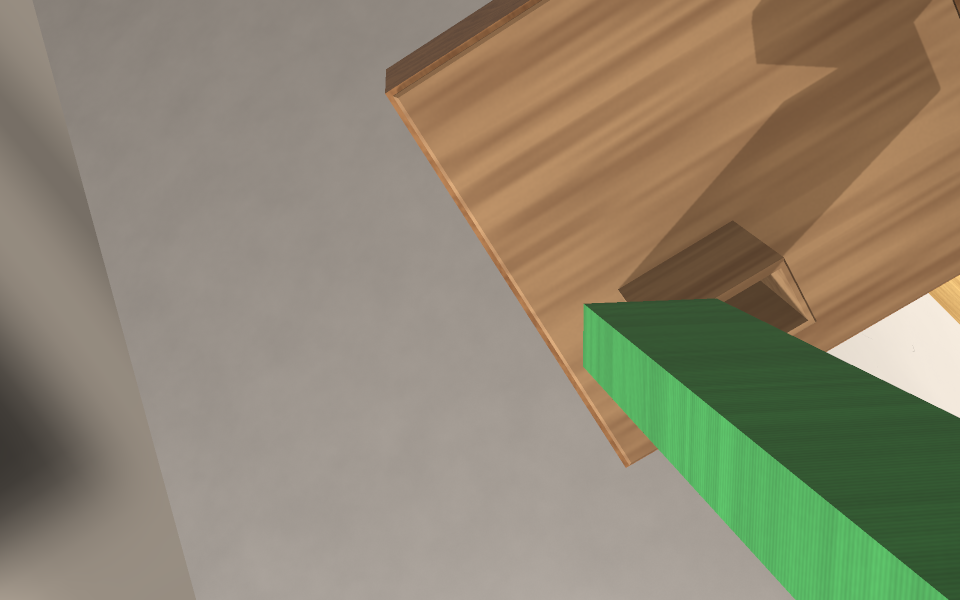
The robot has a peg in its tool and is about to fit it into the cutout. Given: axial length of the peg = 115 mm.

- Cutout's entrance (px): (735, 329)
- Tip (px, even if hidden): (648, 331)
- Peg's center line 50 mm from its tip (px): (770, 419)
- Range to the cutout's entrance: 17.6 cm
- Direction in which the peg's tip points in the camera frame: [-0.12, -0.18, 0.98]
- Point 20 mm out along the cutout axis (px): (778, 374)
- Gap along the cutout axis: 4.6 mm
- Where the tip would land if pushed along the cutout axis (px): (641, 322)
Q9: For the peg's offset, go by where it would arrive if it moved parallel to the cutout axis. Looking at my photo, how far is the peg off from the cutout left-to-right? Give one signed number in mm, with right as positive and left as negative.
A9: -17.5 mm
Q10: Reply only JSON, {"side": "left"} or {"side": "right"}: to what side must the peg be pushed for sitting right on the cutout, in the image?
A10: {"side": "right"}
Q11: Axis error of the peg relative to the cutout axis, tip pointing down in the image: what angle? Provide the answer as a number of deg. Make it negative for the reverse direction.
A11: 8.6
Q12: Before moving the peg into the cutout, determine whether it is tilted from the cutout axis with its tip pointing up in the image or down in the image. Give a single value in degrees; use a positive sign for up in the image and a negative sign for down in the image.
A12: -8.6
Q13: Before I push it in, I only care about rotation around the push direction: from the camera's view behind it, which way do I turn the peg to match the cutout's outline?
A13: Counterclockwise
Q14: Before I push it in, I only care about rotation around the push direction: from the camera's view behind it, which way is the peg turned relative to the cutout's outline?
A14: Clockwise
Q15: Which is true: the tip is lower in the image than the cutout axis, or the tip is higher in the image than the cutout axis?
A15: Higher
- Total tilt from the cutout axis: 8.9°
